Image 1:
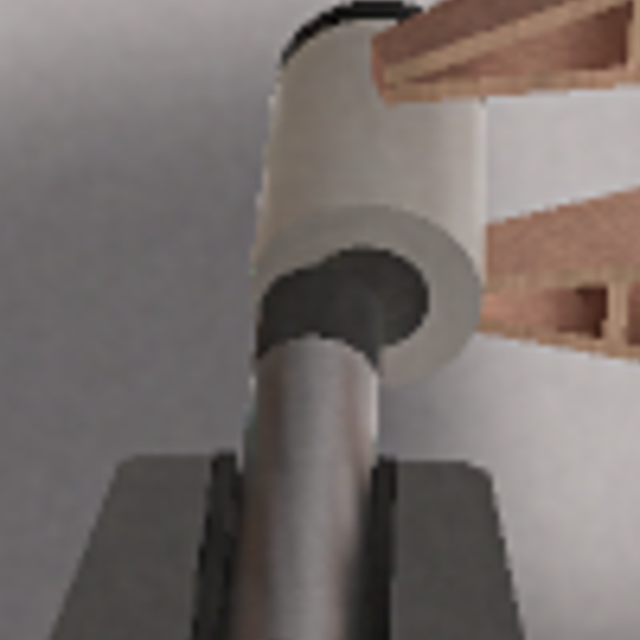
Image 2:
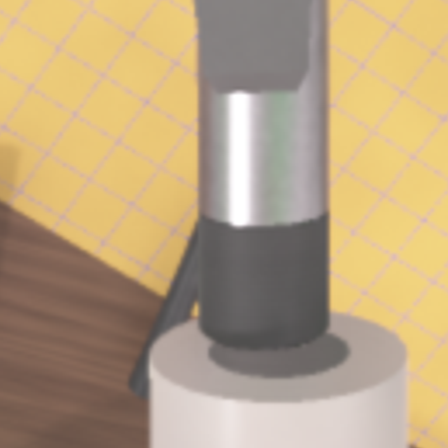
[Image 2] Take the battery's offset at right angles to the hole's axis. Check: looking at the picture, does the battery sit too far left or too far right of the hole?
Too far left
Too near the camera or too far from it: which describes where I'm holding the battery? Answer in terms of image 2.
Too far from it.
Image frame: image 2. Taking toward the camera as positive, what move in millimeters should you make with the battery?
3.8 mm
